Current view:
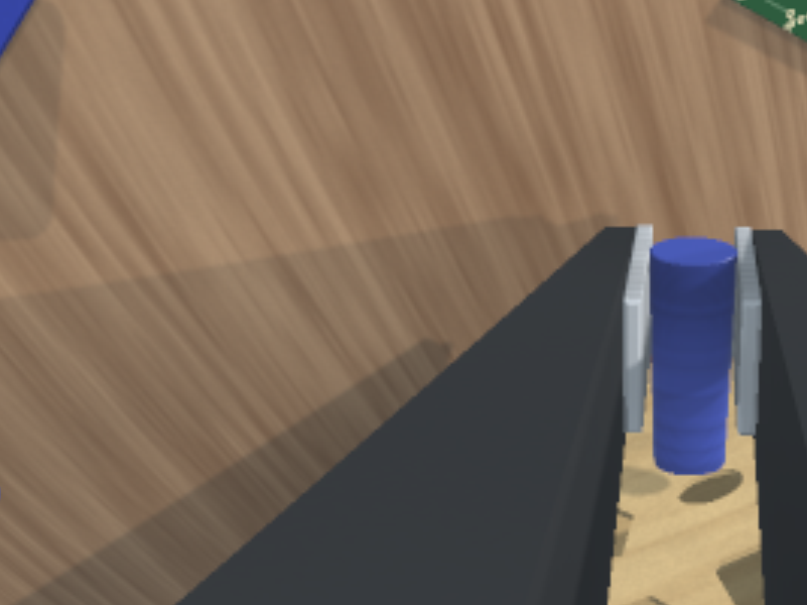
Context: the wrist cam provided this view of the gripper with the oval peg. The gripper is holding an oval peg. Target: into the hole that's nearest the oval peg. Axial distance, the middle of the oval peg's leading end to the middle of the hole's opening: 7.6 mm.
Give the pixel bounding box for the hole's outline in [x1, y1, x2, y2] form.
[677, 468, 742, 504]
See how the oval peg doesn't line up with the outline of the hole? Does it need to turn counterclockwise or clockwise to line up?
counterclockwise
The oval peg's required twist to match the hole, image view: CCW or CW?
CCW
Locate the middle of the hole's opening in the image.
(710, 486)
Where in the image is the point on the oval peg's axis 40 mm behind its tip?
(693, 251)
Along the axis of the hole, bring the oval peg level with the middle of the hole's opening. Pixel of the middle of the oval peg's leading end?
(689, 493)
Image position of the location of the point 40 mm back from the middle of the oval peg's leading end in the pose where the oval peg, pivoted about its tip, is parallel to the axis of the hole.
(688, 248)
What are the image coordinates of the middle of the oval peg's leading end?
(689, 462)
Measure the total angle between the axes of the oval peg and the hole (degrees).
1°
